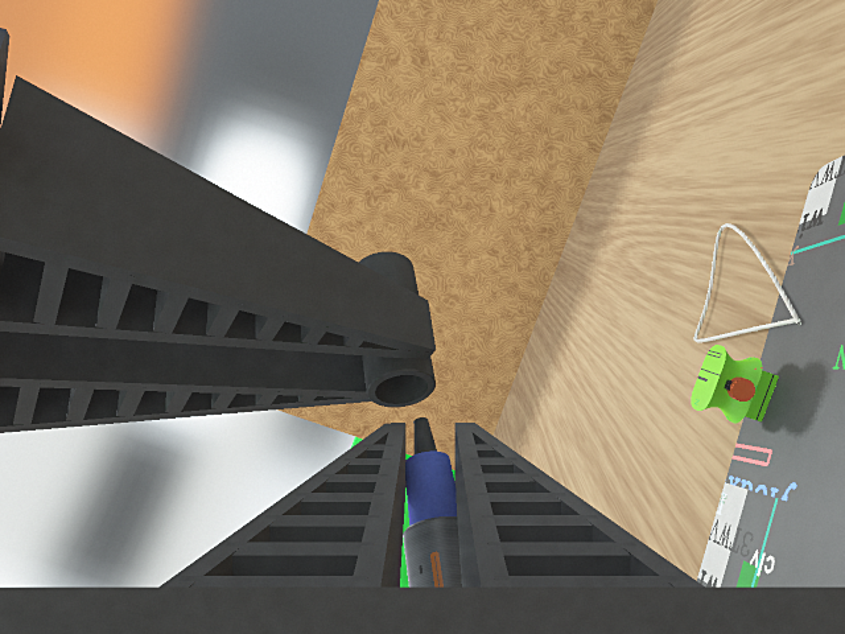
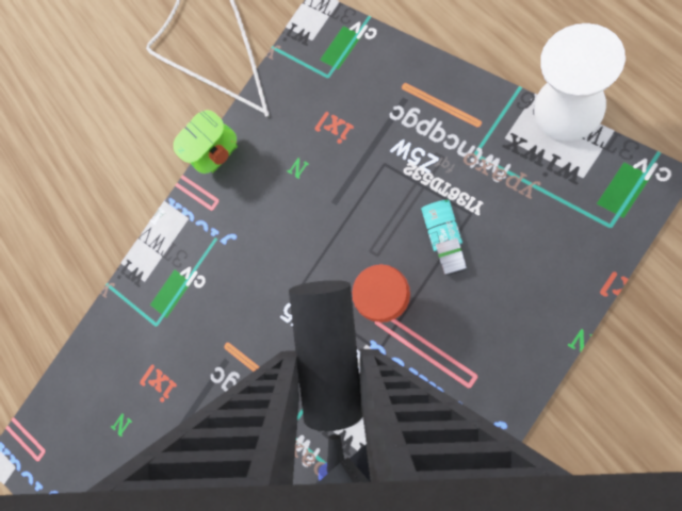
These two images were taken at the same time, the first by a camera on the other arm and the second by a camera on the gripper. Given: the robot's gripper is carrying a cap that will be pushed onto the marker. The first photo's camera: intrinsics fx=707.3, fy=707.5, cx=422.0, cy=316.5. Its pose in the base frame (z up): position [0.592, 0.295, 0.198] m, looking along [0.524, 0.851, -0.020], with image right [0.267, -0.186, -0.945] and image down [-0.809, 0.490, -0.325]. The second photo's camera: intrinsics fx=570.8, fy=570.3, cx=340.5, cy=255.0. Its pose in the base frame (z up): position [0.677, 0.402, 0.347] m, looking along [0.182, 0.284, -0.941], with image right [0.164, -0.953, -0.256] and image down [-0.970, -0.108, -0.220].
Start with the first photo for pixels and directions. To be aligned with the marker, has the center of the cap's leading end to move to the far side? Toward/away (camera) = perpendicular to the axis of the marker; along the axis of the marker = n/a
Yes
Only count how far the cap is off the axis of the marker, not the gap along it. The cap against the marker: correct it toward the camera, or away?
away
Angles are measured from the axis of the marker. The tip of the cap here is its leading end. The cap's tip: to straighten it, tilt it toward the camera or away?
Away, by 2°.
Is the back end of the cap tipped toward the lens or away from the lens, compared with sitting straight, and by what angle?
Away from the lens, 2°
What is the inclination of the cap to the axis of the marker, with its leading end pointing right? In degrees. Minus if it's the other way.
1
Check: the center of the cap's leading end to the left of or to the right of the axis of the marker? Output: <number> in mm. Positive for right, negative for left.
-3
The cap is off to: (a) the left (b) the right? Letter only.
a
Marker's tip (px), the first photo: x=420, y=420
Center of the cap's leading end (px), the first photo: x=401, y=389
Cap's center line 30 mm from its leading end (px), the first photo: x=386, y=290
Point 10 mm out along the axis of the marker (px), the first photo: x=415, y=382
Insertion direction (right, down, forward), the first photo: [0.14, 0.81, -0.57]
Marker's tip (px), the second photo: x=334, y=436
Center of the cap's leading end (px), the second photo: x=333, y=417
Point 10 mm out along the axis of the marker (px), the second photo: x=332, y=402
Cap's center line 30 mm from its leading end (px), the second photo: x=322, y=310
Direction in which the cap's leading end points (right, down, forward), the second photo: [0.10, 0.98, 0.15]
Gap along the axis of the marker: 7 mm
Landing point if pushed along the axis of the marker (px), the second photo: x=335, y=443
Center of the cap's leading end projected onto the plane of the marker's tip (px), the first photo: x=405, y=418
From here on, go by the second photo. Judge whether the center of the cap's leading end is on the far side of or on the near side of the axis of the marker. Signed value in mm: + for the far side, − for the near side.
-4
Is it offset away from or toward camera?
Toward
